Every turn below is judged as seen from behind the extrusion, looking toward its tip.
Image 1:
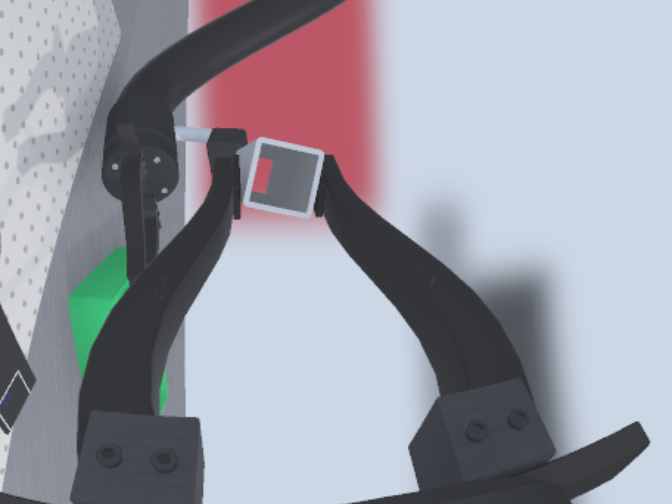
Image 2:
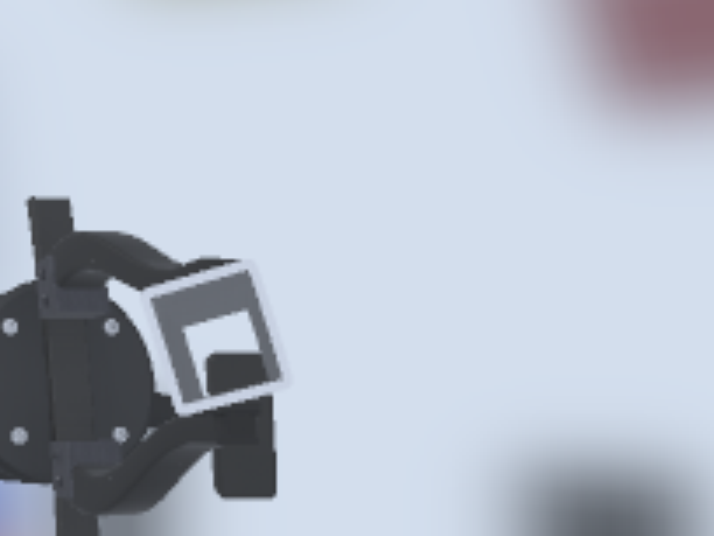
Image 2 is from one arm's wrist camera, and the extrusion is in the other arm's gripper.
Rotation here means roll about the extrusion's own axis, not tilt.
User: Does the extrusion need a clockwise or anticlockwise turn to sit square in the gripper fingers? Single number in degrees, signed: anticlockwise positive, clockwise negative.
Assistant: 13
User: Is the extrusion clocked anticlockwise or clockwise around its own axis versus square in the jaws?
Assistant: clockwise
